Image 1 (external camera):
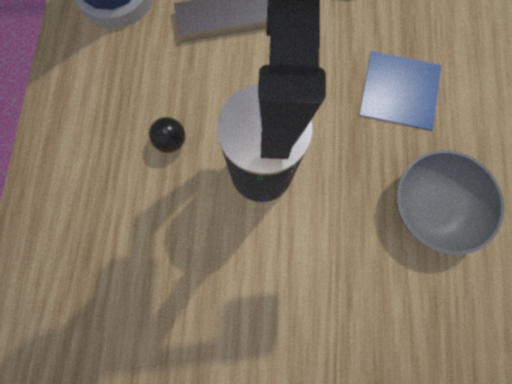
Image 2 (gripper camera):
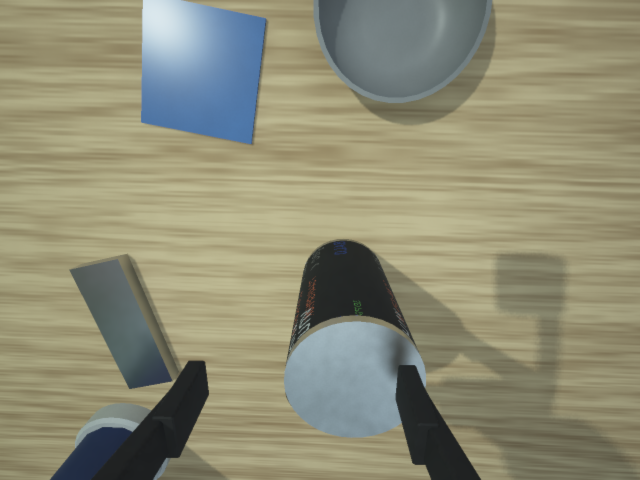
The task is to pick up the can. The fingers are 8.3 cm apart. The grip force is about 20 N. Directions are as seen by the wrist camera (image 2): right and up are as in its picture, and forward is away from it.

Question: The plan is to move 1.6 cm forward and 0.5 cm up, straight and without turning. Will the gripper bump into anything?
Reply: Yes

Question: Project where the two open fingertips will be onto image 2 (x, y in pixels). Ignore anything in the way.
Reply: [220, 352] and [389, 356]

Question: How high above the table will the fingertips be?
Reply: 11.2 cm
